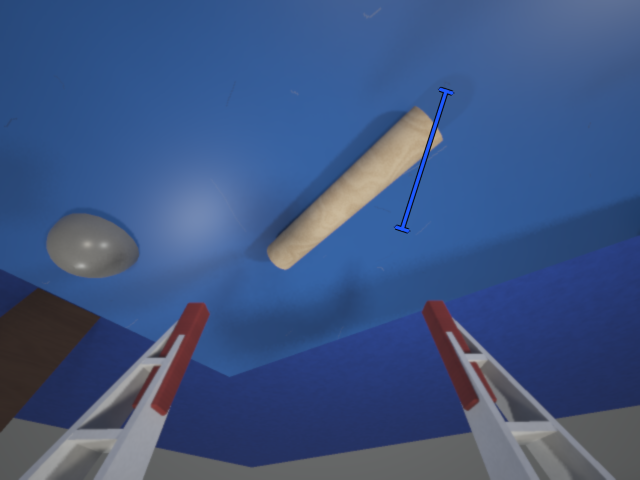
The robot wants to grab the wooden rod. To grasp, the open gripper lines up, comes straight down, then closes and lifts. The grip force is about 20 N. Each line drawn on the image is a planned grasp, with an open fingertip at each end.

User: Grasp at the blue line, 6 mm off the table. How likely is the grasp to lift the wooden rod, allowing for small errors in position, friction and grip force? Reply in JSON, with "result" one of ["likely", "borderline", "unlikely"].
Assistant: {"result": "unlikely"}
